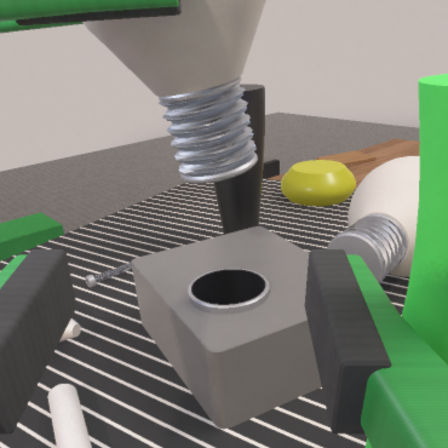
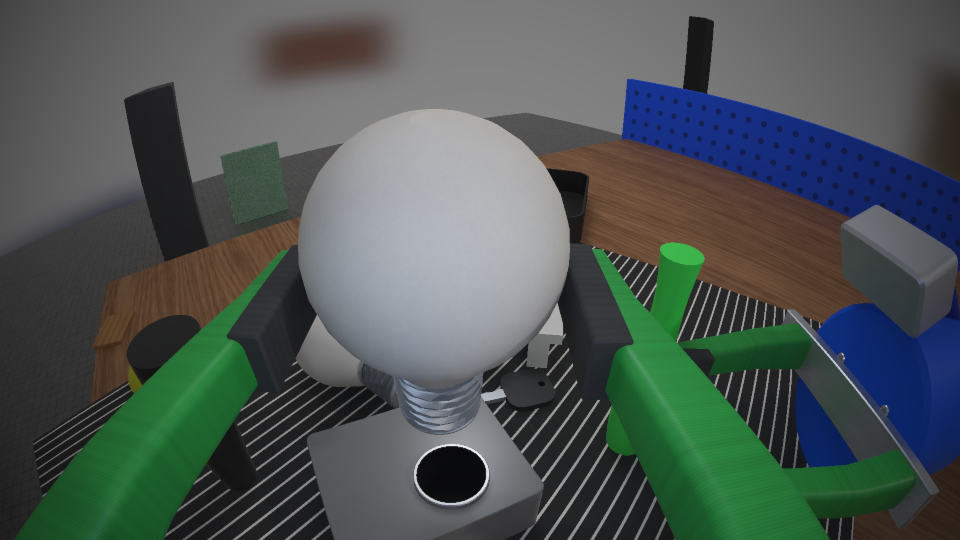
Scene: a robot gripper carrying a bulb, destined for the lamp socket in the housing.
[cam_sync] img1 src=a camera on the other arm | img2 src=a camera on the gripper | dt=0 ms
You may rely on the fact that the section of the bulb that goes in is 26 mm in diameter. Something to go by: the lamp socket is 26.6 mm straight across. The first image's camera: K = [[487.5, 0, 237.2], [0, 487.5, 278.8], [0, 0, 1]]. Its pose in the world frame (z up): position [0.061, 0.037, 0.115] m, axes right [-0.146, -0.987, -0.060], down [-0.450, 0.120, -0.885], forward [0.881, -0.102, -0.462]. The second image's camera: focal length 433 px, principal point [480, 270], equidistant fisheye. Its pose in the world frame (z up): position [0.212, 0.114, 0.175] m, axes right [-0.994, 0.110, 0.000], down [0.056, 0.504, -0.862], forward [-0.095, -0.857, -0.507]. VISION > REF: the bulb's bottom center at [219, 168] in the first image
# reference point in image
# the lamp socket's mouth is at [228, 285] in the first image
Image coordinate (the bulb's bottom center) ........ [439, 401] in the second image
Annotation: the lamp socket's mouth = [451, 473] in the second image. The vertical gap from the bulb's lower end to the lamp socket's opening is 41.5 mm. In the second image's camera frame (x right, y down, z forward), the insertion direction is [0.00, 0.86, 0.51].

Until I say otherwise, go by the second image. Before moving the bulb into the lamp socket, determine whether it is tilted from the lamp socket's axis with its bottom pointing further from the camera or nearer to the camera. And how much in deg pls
Further, 9.3 degrees

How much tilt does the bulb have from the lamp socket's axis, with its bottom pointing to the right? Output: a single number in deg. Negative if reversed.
-1.4
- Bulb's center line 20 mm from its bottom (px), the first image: [203, 104]
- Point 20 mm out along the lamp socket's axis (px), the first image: [224, 233]
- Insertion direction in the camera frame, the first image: [0.06, 0.88, 0.46]
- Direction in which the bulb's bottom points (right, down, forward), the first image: [0.21, 0.84, 0.50]
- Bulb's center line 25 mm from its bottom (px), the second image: [437, 350]
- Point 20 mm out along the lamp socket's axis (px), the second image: [448, 442]
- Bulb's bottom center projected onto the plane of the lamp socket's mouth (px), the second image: [446, 472]
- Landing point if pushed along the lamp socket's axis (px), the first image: [228, 283]

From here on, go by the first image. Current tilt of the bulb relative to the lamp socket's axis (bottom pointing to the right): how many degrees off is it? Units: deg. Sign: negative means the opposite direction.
+9.1
